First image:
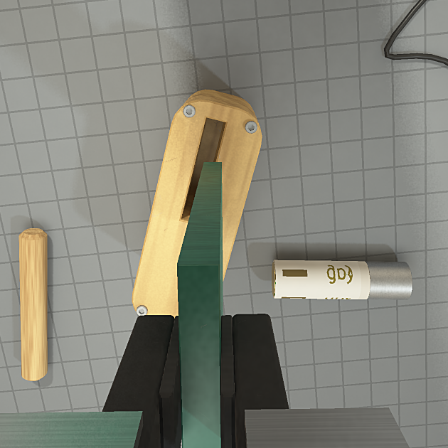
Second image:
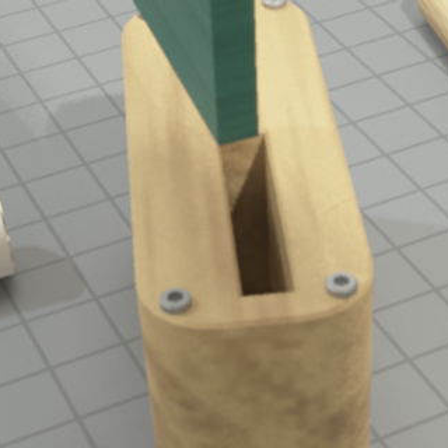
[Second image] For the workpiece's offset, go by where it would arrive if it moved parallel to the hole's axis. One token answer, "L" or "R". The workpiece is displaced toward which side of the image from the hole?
L
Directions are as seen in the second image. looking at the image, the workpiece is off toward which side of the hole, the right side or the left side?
the left side
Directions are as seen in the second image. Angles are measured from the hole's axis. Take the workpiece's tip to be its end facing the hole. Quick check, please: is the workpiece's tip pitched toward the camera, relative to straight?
No
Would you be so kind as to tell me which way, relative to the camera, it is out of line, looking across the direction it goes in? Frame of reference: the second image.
Away from the camera
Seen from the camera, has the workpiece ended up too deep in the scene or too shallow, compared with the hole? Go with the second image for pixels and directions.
Too deep
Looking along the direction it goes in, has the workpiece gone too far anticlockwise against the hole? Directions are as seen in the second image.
Yes
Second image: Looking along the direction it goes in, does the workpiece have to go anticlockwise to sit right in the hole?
No
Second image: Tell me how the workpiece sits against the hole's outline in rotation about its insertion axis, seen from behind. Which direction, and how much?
Counterclockwise, 15 degrees
